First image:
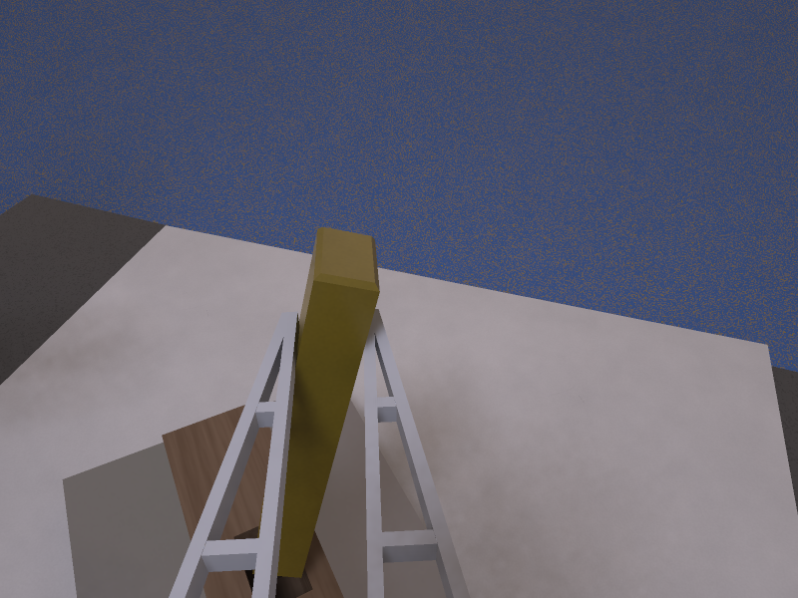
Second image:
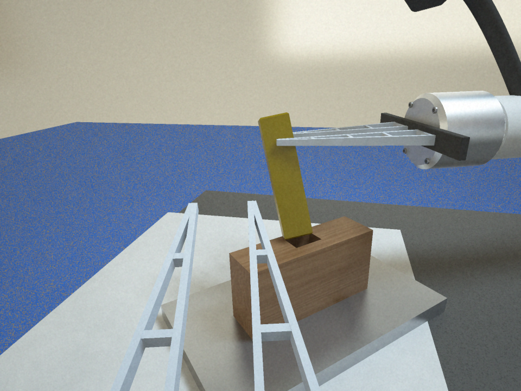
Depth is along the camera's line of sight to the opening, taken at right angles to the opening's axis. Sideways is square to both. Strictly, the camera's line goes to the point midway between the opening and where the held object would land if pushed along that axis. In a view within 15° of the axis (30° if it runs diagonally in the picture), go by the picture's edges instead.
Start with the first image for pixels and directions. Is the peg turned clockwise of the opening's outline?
Yes.
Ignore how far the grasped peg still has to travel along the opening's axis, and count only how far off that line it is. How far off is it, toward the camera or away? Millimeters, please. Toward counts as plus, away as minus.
-3.3 mm
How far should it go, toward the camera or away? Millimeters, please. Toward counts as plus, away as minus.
+3.3 mm
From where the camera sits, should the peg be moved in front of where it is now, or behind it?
in front
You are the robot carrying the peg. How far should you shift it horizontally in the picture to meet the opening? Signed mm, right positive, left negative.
-3.6 mm
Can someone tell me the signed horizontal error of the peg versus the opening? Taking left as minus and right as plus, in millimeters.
+3.6 mm
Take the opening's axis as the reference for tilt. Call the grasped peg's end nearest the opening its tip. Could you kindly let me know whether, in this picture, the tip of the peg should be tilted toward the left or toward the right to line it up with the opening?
The tip should be tilted toward the right.
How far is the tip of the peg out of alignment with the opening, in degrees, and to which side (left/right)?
16.8 degrees, left
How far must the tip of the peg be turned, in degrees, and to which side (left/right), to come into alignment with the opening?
16.8 degrees, right
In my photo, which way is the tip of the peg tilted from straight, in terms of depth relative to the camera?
Toward the camera
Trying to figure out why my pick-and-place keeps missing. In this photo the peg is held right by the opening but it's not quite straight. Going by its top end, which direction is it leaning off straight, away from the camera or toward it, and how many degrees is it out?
Away from the camera, 3.9°
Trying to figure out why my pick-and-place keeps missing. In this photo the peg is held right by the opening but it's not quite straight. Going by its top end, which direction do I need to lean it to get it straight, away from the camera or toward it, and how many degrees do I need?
Toward the camera, 3.9°
